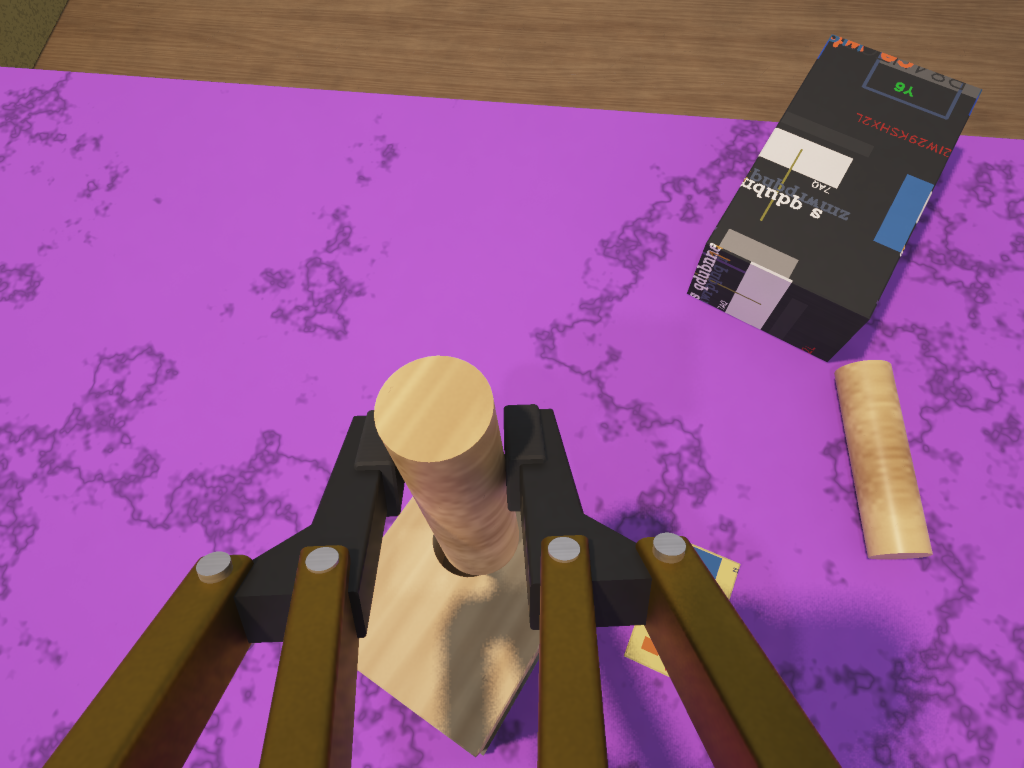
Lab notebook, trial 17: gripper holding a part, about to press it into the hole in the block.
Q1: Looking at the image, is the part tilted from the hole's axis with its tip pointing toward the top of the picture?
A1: no
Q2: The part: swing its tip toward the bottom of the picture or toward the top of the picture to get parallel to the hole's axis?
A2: up
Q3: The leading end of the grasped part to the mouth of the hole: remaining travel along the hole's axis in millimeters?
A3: Hard to tell from nearly end-on: about 12 to 32 mm. A side view would settle it.
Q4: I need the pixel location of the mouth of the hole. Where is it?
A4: [469, 539]
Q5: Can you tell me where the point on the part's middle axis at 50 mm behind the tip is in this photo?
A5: [449, 451]
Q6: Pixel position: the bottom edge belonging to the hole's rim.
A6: [468, 577]
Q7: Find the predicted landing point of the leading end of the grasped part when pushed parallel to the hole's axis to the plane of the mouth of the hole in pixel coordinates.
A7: [482, 552]
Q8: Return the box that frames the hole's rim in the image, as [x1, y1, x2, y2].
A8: [432, 503, 506, 577]
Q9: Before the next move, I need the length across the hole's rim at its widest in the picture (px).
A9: 75 px
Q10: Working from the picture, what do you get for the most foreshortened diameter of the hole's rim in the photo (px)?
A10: 72 px
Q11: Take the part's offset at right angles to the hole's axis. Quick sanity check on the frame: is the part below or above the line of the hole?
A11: Below
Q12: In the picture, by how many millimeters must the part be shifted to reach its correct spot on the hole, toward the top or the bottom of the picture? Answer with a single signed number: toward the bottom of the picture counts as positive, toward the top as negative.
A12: -3.5 mm
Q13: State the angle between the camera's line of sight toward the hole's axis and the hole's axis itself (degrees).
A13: 14.4 degrees
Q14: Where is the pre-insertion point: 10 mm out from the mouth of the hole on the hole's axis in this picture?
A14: [467, 529]
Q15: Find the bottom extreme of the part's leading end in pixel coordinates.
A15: [479, 575]
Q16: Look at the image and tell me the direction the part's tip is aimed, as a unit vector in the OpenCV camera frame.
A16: [0.07, 0.50, 0.86]
